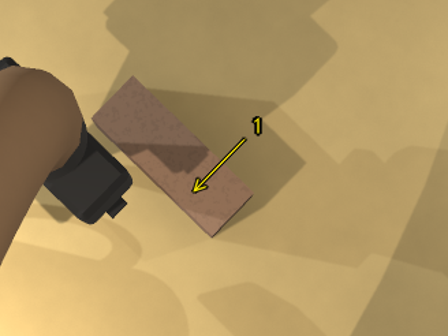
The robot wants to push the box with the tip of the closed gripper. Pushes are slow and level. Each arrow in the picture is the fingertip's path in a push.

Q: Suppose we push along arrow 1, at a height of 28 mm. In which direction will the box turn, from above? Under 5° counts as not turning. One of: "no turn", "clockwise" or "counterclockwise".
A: clockwise
